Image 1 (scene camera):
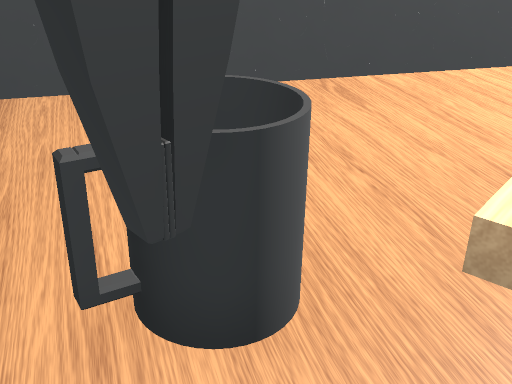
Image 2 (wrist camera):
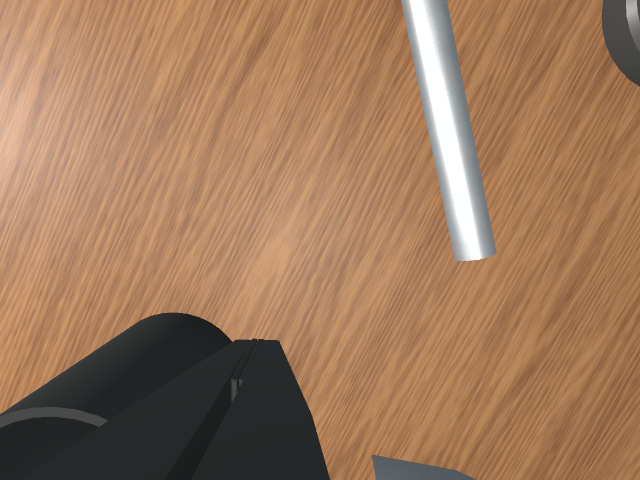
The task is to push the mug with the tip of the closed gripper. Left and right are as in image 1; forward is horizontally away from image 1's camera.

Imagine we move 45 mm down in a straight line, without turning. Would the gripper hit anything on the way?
No
